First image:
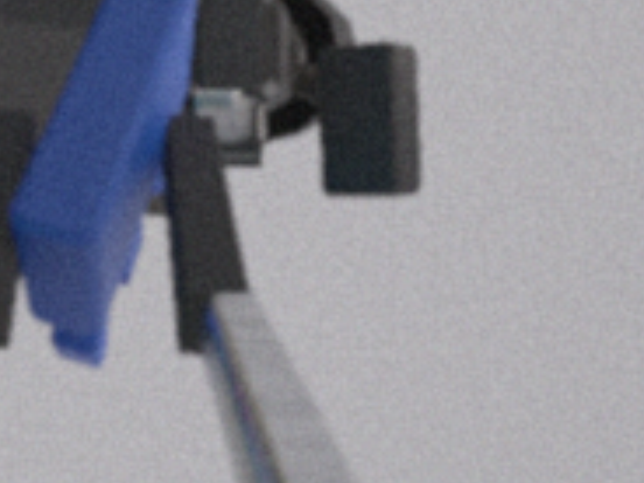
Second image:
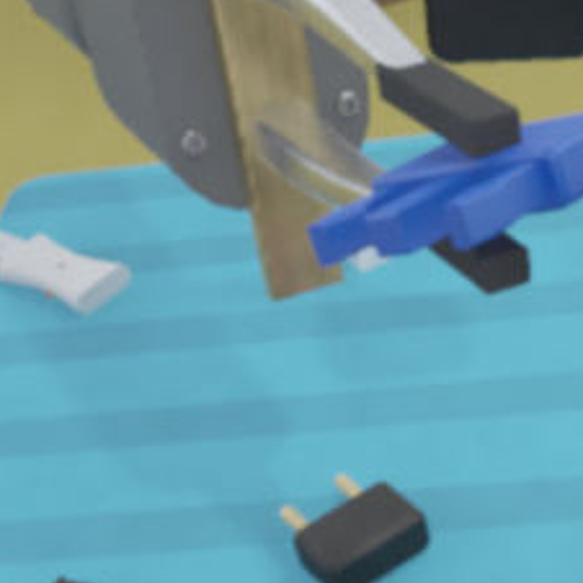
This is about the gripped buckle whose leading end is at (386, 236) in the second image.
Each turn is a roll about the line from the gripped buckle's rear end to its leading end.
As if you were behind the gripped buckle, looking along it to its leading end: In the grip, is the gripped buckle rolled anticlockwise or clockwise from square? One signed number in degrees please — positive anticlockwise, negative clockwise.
-16.9

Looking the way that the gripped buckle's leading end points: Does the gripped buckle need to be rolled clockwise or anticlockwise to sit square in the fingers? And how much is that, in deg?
16.9° anticlockwise

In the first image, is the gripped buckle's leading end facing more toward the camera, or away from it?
away

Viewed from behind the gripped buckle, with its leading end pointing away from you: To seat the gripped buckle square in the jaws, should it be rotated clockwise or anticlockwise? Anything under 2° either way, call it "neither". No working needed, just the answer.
anticlockwise

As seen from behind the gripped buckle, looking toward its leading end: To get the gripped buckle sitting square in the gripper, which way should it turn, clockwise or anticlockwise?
anticlockwise
